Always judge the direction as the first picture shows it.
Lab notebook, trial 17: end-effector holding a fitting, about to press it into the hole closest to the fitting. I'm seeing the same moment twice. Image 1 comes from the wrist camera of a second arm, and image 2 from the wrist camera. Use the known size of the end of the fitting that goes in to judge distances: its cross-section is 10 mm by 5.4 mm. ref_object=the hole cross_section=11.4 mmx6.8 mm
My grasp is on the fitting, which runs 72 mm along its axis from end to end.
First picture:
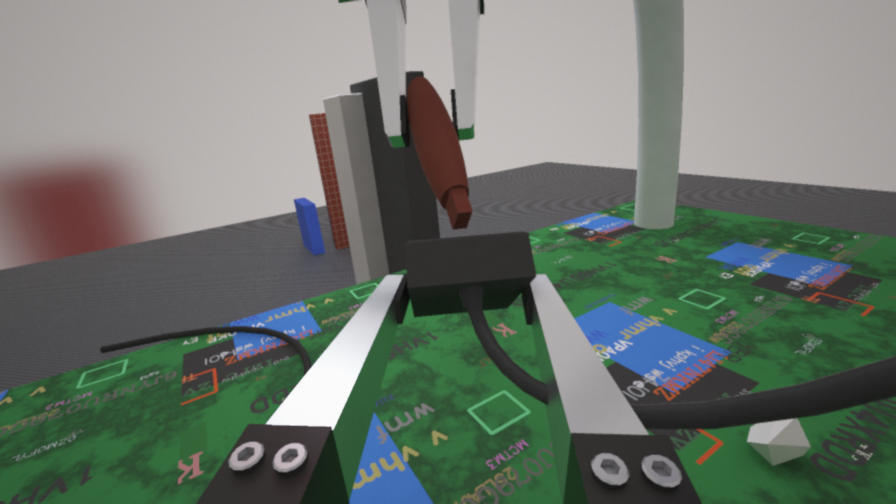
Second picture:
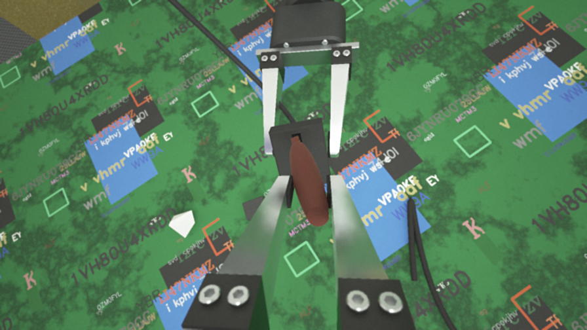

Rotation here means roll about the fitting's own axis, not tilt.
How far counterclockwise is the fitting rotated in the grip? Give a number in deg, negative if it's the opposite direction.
-16
